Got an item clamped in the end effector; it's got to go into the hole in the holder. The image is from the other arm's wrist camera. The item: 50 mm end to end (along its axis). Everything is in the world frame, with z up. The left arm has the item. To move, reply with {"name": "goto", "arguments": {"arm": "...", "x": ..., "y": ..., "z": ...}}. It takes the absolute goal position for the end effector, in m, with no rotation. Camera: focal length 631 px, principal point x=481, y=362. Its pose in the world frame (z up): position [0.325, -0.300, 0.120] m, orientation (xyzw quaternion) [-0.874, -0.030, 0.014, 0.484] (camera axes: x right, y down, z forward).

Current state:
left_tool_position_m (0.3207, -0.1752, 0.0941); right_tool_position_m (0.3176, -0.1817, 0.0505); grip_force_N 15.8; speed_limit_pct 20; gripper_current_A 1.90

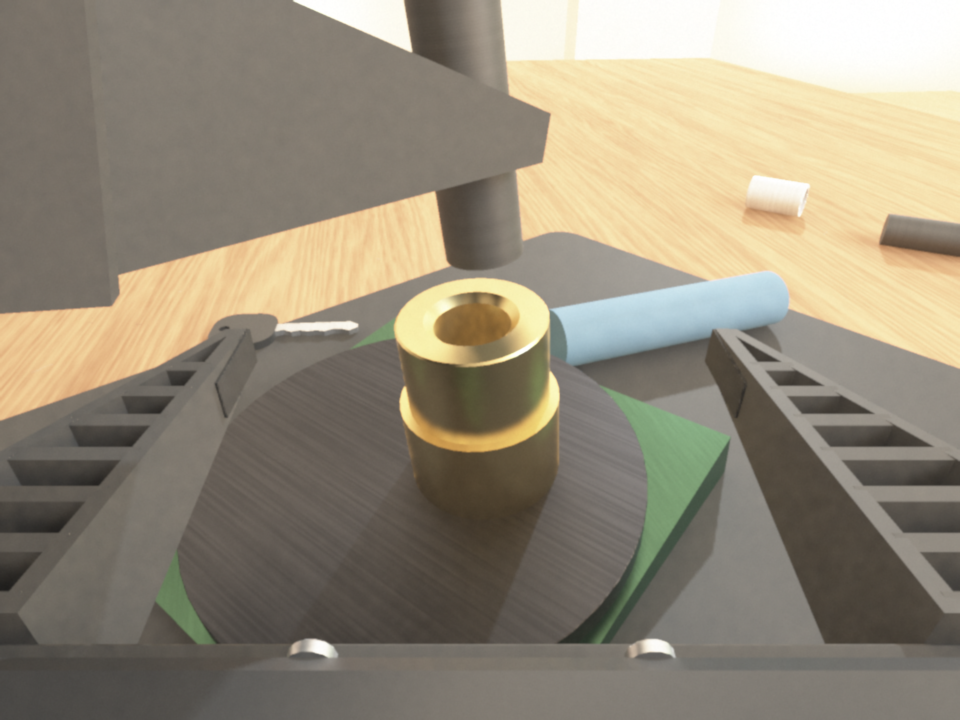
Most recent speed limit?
20%
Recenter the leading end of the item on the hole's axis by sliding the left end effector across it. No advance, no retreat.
{"name": "goto", "arguments": {"arm": "left", "x": 0.3175, "y": -0.1813, "z": 0.0932}}
